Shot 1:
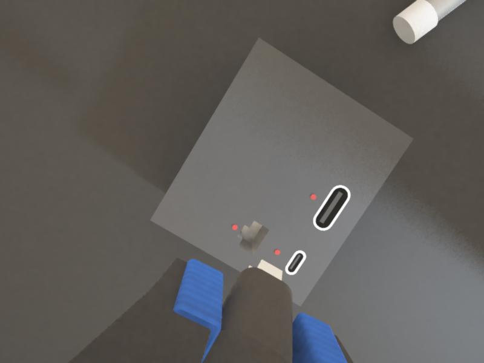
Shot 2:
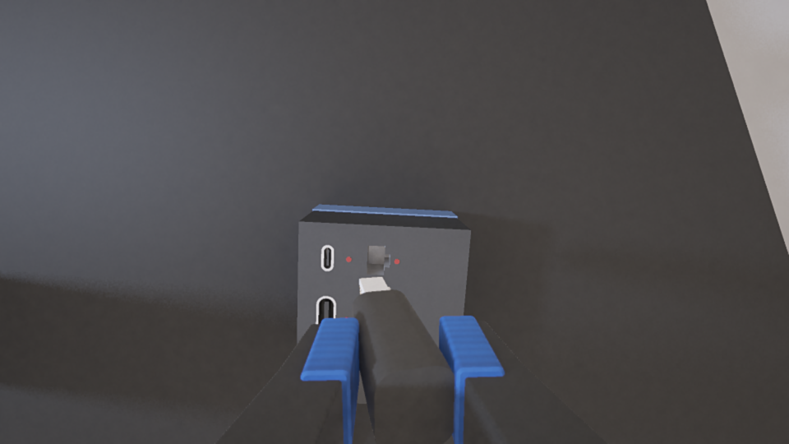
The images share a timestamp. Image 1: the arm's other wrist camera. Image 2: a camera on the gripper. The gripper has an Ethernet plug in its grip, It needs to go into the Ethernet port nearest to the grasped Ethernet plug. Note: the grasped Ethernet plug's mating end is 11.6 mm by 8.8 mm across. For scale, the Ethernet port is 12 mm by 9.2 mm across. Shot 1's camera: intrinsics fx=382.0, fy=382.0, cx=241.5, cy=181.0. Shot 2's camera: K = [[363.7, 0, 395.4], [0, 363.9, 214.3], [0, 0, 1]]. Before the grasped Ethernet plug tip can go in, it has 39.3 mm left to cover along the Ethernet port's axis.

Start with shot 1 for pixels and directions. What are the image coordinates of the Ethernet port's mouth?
(253, 238)

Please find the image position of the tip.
(262, 282)

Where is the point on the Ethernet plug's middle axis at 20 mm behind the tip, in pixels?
(255, 309)

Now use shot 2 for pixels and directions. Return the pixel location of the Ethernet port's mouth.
(375, 260)

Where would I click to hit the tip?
(371, 296)

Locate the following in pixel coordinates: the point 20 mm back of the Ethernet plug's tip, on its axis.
(383, 327)

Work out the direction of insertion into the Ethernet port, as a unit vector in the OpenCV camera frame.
[-0.03, -0.16, 0.99]

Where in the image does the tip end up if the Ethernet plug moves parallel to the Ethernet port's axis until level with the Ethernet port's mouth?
(374, 259)

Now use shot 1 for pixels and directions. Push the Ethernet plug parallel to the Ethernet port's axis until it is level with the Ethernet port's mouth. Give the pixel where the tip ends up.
(254, 239)

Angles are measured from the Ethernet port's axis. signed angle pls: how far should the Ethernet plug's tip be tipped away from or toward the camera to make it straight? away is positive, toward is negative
-7.5°

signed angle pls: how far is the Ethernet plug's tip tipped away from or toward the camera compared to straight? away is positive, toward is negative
+7.5°

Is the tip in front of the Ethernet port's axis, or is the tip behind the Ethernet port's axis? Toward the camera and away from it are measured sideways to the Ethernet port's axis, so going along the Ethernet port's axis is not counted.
Behind

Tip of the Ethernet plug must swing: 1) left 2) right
1
